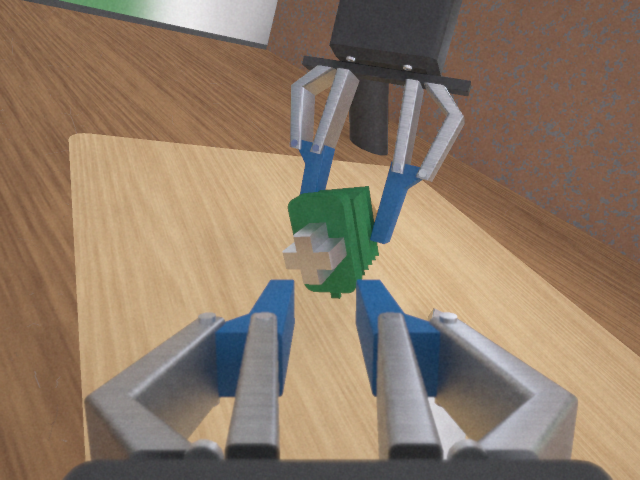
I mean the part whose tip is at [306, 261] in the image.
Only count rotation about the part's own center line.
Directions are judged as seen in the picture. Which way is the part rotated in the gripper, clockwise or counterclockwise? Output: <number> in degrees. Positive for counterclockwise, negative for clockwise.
19.3
